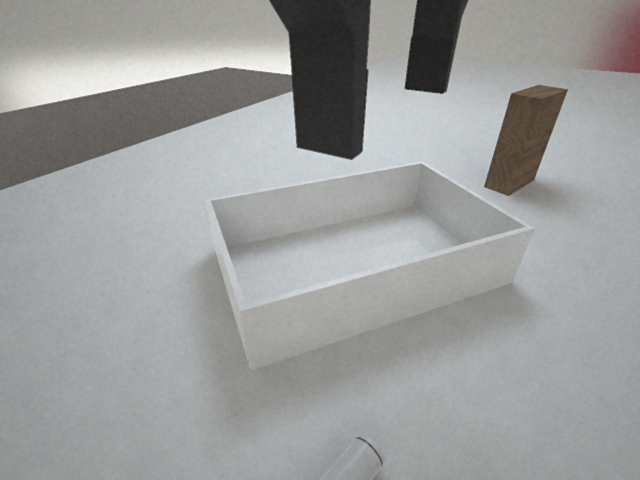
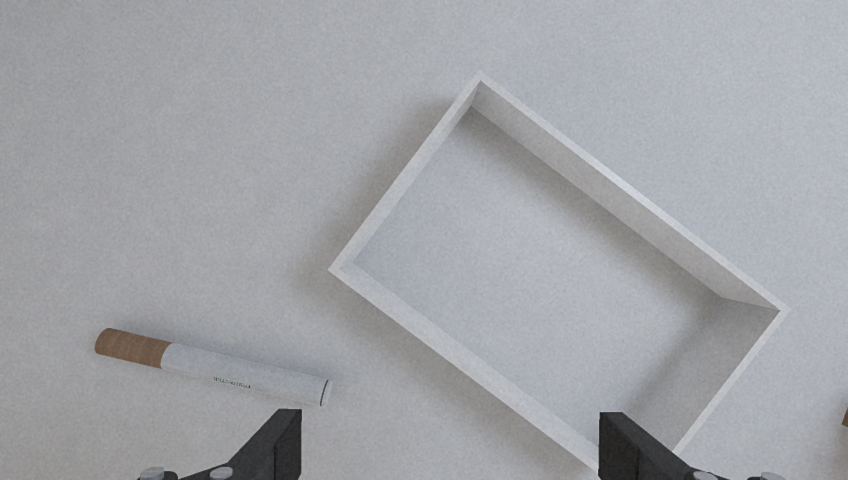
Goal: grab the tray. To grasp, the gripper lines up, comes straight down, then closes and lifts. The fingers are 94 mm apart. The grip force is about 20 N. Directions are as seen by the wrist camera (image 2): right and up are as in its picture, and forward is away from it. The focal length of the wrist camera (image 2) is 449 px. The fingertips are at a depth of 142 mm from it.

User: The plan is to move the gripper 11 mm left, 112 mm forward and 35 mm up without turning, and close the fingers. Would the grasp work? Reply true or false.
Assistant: true

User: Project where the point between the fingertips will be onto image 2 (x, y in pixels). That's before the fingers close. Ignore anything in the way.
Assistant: [419, 292]

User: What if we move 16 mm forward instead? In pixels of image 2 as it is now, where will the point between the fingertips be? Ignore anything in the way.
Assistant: [447, 421]

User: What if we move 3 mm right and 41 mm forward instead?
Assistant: [452, 396]

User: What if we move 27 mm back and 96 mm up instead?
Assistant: [456, 115]

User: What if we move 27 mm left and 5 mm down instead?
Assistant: [364, 459]

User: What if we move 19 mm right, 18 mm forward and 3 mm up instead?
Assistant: [500, 412]

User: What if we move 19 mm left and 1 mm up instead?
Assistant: [390, 440]
